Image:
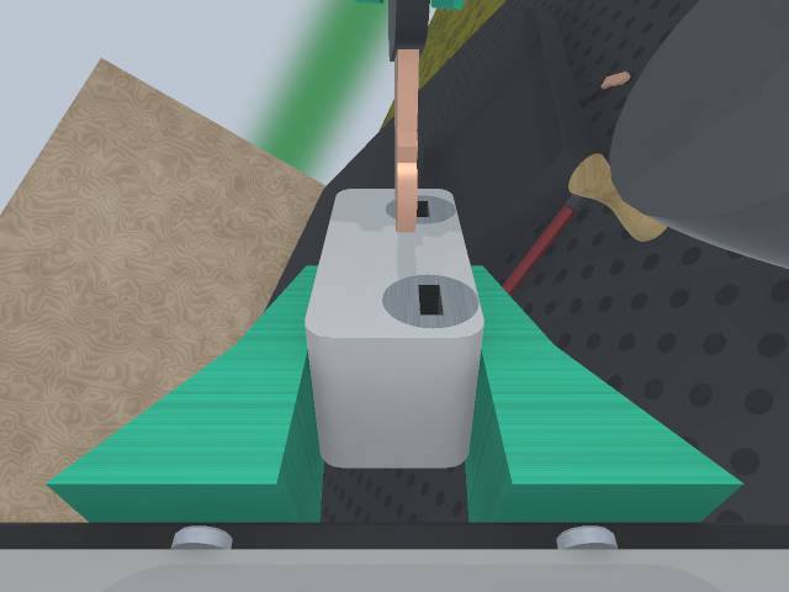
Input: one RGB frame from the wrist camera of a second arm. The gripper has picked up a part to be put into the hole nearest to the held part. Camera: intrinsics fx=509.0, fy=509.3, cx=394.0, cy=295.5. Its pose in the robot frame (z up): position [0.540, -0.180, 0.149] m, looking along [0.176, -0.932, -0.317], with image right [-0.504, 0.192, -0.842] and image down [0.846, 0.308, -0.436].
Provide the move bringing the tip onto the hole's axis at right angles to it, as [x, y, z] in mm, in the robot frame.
[-0.9, 3.2, -2.7]
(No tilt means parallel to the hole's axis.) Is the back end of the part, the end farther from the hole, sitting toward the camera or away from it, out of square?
Away from it
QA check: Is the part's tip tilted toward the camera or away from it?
The tip is tilted 18° toward the camera.
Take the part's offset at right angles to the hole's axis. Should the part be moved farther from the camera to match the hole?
No
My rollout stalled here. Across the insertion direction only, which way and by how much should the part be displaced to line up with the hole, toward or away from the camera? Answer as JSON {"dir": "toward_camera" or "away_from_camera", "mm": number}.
{"dir": "toward_camera", "mm": 2.5}
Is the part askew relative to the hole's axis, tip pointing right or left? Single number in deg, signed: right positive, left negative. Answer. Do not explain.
+1
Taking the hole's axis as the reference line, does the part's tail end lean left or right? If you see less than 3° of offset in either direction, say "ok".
ok
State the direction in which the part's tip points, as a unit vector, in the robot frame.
[0.86, 0.05, -0.51]
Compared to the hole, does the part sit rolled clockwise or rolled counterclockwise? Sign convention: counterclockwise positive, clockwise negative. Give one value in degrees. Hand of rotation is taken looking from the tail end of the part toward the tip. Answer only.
+3
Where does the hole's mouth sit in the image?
x=430, y=299
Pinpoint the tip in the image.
x=405, y=231
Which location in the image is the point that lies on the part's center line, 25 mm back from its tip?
x=406, y=13
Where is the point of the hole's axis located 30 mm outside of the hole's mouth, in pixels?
x=441, y=50
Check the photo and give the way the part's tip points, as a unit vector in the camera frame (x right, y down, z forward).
[0.00, 0.96, 0.26]
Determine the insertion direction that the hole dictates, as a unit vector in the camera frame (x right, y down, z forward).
[0.00, 0.84, 0.55]
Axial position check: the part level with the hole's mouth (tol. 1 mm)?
No
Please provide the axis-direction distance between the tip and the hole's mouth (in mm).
8.7 mm
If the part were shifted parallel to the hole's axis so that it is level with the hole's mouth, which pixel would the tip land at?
x=404, y=288
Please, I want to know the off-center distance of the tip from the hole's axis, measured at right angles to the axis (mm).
4.3 mm
